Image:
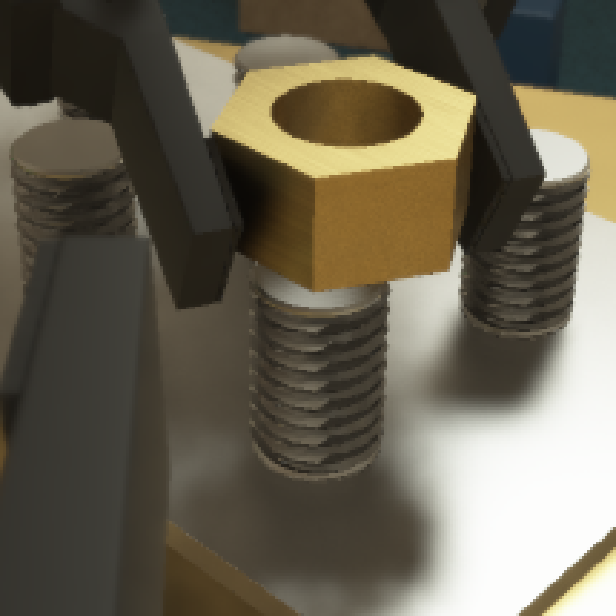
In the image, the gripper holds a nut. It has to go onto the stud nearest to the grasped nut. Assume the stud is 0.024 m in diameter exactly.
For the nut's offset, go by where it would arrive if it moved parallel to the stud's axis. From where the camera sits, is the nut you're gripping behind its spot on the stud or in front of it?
Behind
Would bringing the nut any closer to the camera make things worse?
No
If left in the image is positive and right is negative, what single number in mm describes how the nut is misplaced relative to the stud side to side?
-3.9 mm
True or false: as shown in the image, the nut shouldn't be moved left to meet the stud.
False
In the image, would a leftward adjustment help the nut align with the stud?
Yes
